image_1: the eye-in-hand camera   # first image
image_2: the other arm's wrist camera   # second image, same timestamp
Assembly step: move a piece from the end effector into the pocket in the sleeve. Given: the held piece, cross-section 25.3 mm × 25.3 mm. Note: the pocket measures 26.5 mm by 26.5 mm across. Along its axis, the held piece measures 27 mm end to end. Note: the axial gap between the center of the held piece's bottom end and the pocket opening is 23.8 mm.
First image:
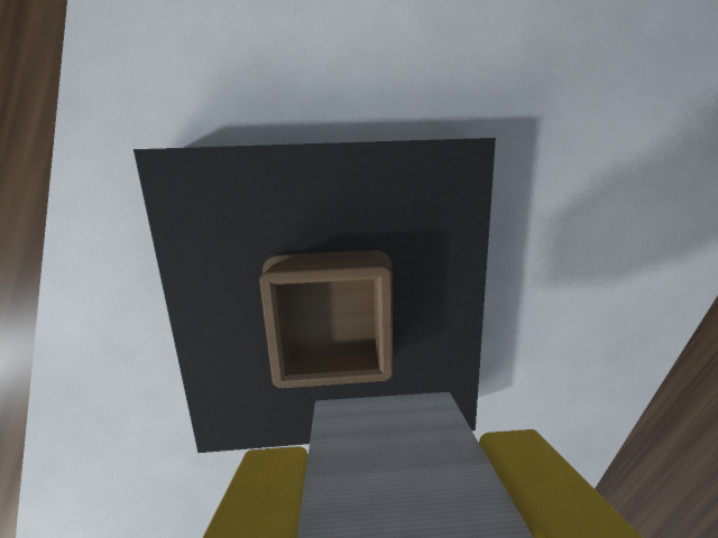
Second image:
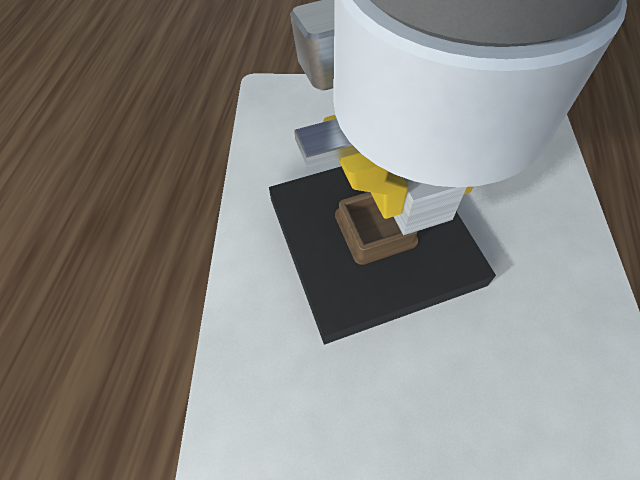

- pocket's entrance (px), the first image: (329, 330)
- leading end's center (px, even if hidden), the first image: (383, 448)
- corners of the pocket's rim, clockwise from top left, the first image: (273, 285), (378, 279), (380, 370), (284, 377)
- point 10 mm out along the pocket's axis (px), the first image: (328, 349)
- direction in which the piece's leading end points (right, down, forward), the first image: [-0.06, -0.22, 0.97]
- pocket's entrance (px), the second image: (377, 215)
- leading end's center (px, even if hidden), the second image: (415, 207)
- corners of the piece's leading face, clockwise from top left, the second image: (383, 195), (426, 182), (449, 219), (404, 234)
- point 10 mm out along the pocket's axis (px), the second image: (379, 205)
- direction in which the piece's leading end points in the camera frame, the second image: [0.01, 0.53, 0.85]
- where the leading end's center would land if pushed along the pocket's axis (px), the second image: (407, 232)
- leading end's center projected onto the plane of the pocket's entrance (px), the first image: (371, 377)
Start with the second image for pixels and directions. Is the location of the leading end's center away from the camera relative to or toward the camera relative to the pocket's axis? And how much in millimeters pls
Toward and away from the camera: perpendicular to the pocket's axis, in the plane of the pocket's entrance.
toward, 6 mm
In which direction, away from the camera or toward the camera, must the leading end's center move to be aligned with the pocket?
away
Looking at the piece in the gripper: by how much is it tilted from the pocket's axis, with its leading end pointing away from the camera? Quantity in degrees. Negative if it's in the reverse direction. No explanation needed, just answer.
-1
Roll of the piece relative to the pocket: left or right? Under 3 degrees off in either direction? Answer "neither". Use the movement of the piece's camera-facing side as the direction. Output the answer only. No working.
neither
